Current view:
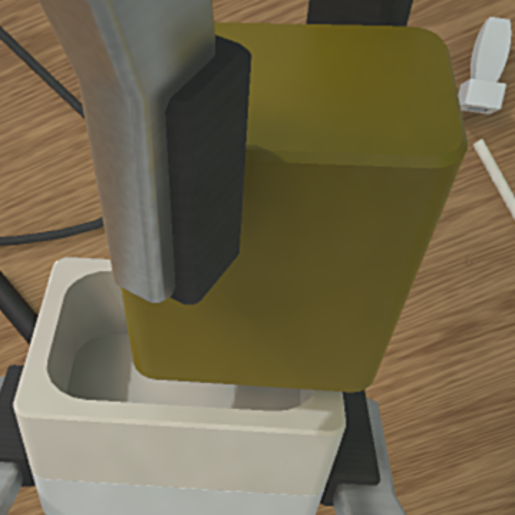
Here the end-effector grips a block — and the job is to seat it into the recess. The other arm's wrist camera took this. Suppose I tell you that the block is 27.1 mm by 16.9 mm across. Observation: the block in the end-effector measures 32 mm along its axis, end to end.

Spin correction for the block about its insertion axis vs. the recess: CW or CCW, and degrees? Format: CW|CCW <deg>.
CCW 2
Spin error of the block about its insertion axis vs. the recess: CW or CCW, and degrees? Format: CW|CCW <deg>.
CW 2
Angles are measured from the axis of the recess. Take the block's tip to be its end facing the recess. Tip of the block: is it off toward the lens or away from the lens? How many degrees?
Away from the lens, 9°
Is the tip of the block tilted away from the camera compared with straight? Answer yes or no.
yes
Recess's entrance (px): (185, 334)
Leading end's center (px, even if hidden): (254, 326)
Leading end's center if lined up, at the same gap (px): (185, 303)
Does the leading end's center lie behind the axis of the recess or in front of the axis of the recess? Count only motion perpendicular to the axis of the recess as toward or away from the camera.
In front
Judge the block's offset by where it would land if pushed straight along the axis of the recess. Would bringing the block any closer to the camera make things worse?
Yes
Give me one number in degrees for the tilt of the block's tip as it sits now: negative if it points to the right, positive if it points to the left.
-2°
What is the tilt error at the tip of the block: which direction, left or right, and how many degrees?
Right, 2°
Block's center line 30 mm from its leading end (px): (277, 102)
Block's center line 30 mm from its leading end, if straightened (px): (290, 72)
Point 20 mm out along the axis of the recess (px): (189, 201)
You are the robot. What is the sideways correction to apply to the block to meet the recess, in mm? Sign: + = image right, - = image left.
-8.3 mm
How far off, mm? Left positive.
-8.3 mm
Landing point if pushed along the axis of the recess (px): (250, 357)
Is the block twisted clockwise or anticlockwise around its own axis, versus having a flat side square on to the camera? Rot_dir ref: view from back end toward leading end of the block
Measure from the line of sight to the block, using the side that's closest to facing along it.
Anticlockwise
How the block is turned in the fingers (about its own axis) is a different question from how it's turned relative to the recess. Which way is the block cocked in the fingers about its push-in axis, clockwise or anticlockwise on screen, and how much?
anticlockwise, 29°
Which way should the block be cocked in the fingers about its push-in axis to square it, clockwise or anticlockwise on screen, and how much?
clockwise, 29°
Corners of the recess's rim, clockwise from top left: (71, 268), (309, 281), (322, 414), (37, 397)
